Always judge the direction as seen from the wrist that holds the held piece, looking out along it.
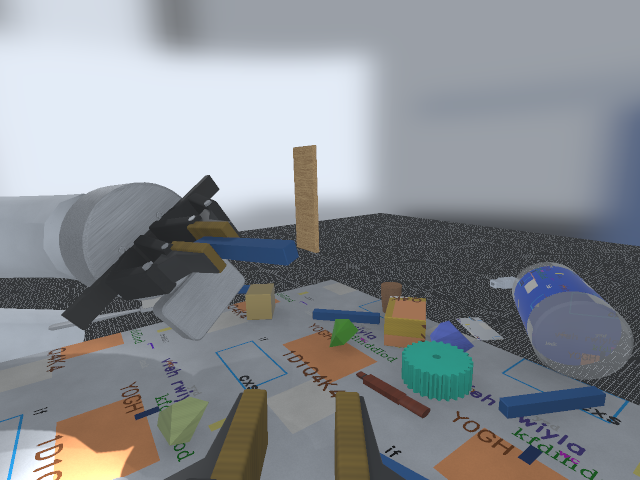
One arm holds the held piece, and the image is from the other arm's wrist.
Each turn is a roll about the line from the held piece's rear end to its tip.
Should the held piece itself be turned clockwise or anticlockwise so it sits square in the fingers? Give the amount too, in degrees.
19 degrees clockwise
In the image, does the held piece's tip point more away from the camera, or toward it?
Toward
